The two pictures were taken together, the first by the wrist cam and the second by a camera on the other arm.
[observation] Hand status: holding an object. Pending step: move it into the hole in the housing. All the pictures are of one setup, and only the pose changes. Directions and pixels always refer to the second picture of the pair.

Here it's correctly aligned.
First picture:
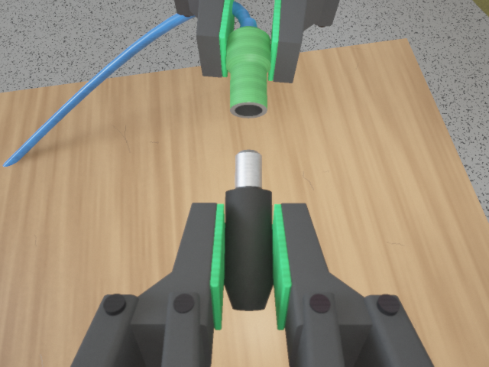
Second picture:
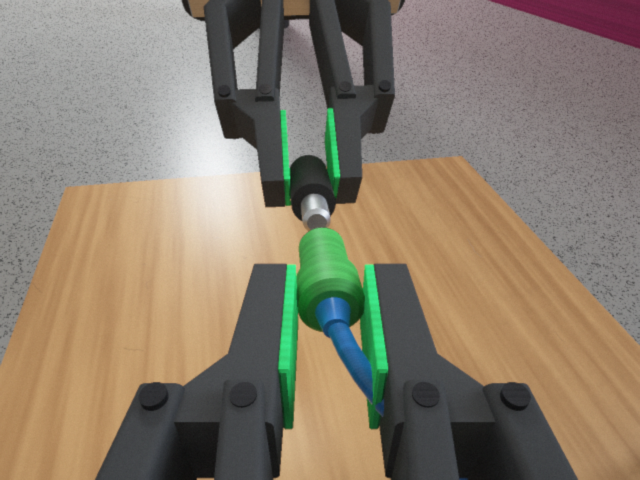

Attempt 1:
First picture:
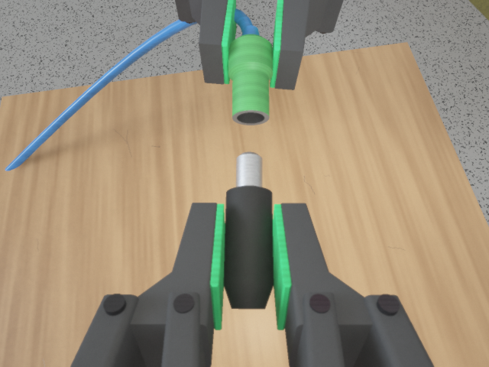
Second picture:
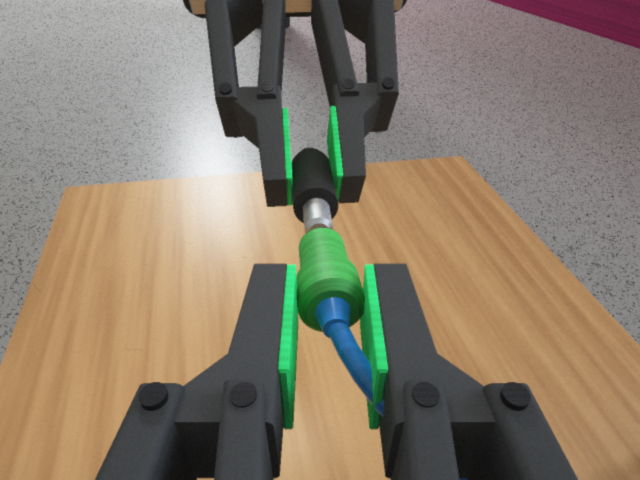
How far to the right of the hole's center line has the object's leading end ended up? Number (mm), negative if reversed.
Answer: +0.2

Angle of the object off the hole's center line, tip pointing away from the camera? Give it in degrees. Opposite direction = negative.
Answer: +7

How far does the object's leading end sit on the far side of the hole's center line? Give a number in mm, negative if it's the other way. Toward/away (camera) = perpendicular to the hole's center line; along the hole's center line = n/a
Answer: +2.0

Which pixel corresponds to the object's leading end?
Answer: (319, 231)

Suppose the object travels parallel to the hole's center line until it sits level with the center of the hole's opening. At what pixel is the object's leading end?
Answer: (322, 253)

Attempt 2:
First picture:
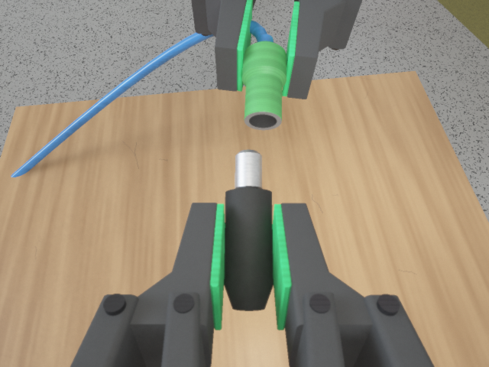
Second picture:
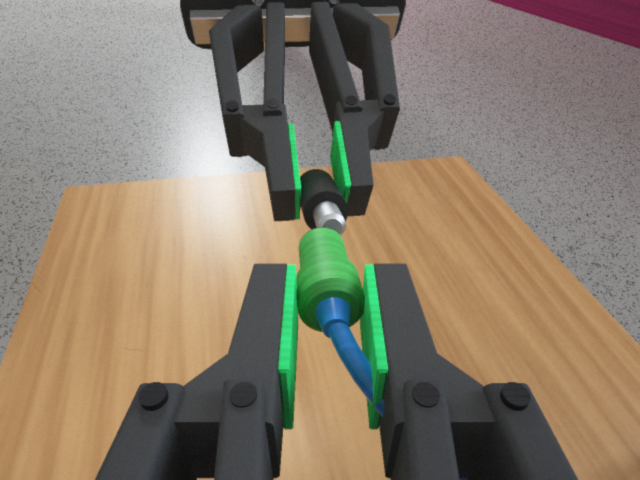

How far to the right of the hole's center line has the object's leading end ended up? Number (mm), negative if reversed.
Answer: +4.4

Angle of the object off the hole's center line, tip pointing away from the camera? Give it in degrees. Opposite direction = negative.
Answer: -5

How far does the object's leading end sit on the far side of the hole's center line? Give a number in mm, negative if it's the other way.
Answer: +1.2

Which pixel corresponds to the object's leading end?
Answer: (332, 228)

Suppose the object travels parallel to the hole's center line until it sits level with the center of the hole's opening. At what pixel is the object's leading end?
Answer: (336, 247)
